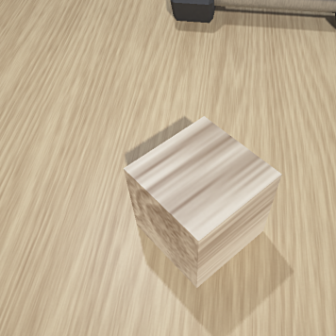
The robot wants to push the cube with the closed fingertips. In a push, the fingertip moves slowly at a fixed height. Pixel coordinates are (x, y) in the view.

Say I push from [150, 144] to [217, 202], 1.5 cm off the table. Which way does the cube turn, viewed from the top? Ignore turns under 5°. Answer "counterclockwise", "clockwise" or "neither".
clockwise
